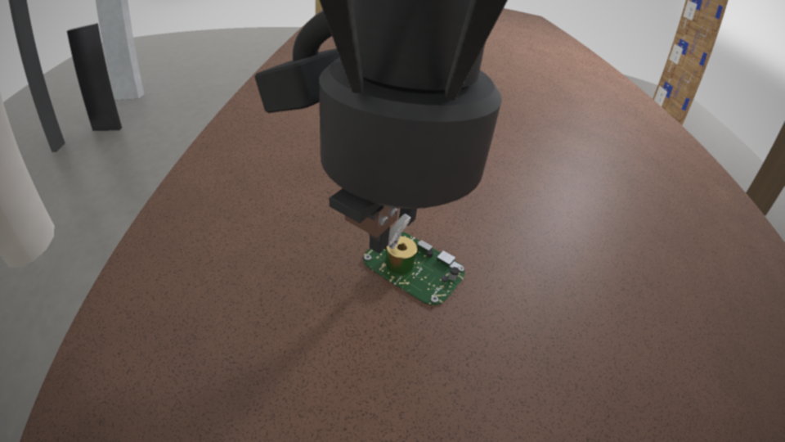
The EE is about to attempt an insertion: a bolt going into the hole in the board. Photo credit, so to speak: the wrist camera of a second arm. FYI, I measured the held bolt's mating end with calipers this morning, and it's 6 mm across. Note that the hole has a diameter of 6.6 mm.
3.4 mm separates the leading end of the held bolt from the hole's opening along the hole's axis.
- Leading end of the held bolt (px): (392, 244)
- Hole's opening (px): (402, 246)
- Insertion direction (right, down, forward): [-0.09, 0.75, 0.66]
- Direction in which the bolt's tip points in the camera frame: [-0.11, 0.36, 0.93]
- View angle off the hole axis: 45.0 degrees
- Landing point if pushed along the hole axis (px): (391, 248)
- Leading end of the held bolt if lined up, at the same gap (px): (402, 242)
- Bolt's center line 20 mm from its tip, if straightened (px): (394, 221)
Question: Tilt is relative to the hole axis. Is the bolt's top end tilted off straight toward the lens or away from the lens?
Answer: Toward the lens, 26.5 degrees.
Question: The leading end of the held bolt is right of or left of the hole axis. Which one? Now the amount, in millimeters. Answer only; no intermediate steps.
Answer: 6.6 mm left
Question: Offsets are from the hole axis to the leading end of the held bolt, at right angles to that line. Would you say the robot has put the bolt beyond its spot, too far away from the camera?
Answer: No
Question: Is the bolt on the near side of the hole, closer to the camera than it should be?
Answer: Yes
